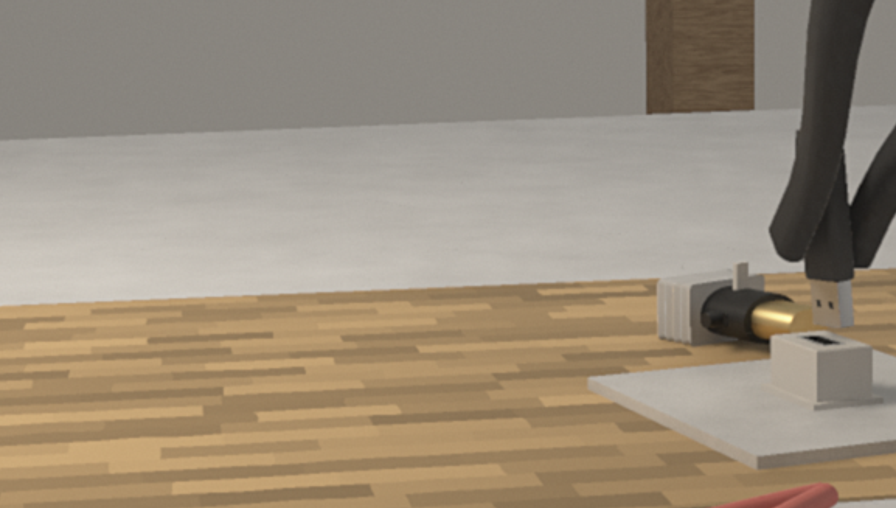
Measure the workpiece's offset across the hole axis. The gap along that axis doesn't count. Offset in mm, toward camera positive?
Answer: -4 mm
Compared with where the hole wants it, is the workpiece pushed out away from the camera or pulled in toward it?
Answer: Pushed out
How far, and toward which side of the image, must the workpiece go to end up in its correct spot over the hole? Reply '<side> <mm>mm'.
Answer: left 3mm
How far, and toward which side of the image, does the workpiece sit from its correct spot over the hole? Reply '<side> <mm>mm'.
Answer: right 3mm
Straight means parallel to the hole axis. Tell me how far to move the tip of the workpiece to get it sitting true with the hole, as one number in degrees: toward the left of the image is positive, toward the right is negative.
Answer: 4.7°
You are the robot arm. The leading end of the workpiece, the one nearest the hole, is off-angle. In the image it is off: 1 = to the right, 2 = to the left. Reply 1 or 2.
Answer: 1
